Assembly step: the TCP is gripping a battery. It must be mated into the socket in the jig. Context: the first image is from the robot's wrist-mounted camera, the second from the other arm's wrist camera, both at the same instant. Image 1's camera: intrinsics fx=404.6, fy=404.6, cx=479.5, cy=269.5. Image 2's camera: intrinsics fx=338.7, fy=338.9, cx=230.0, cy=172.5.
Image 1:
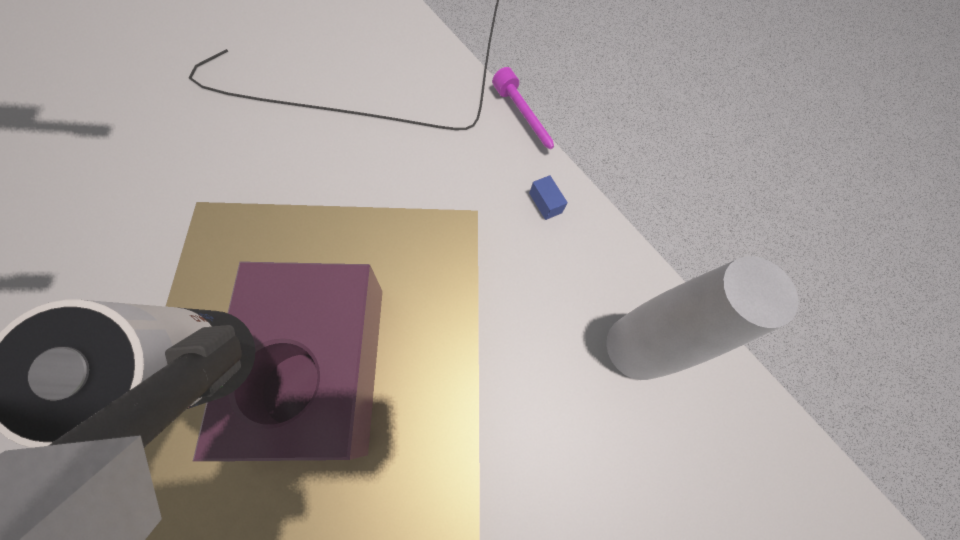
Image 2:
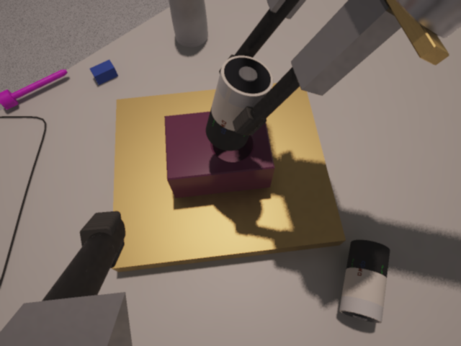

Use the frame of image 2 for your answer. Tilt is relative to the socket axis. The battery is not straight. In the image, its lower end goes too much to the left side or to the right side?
left
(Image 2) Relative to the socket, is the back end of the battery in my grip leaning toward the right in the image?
Yes
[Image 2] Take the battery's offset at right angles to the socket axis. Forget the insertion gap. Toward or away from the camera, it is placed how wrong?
Too much toward the camera
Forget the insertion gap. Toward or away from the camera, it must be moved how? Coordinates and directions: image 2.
Away from the camera
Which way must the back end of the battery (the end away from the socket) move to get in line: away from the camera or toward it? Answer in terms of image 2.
Toward it
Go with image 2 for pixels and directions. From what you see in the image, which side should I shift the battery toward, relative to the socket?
The right
